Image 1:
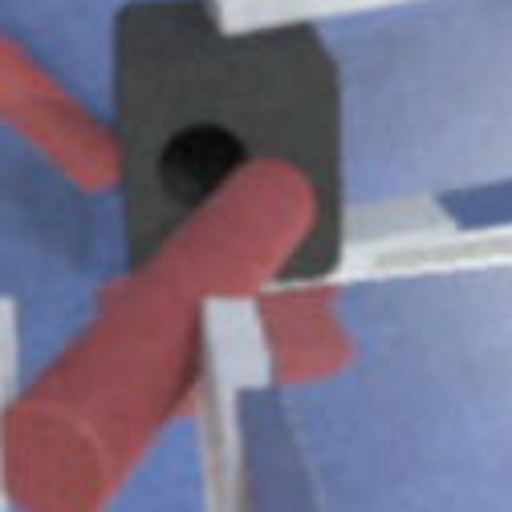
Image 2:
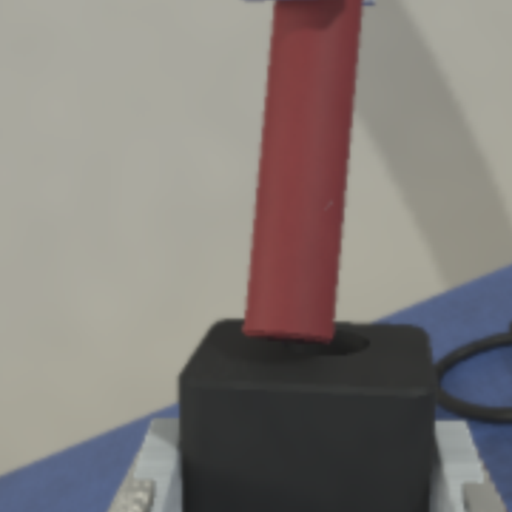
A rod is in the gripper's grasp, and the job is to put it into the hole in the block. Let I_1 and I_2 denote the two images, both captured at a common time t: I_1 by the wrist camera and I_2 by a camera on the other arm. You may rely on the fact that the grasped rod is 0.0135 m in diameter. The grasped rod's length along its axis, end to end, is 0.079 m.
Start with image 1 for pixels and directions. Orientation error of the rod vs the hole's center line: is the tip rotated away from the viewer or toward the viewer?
away

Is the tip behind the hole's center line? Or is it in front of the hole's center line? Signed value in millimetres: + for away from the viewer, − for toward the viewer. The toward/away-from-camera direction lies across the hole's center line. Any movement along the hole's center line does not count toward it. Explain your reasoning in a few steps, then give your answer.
Image 1: tip at [269, 201], hole at [203, 167]
Image 2: tip at [287, 340], hole at [325, 342]
Let g be the gap along the axis, d the offset away from image 1's camera, and s the offset to the right in image 1
s ≈ 8.0 mm
In image 1 it looks 6.9 mm out along the axis: 0.34 g + 0.94 d - 0.06 s = 6.9
In image 2 it looks 0.2 mm out along the axis: 0.95 g - 0.04 d - 0.3 s = 0.2
Solving: g = 3.0 mm, d = 6.8 mm
So: 6.8

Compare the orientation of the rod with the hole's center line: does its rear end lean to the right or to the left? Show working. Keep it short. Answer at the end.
Tip at [269, 201]
50 mm back along its center line: [151, 342]
If it were straight, that would be at [322, 363]
The difference has a component of 160.5 px to the left
At about 8.99 px/mm, that's 160.5 / 8.99 = 17.9 mm
Its rear end leans asin(17.9 / 50) = 21° that way, so its tip points to the right
So: left
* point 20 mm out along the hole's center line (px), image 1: [213, 217]
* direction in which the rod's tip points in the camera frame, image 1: [0.41, -0.33, 0.85]
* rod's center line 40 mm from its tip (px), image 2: [311, 76]
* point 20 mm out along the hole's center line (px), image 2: [328, 216]
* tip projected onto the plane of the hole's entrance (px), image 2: [287, 359]
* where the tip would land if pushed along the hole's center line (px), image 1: [267, 194]

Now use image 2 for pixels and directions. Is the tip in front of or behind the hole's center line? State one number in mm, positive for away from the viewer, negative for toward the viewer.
-8.7

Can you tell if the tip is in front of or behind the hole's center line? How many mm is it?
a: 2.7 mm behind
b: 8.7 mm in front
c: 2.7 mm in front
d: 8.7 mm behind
b
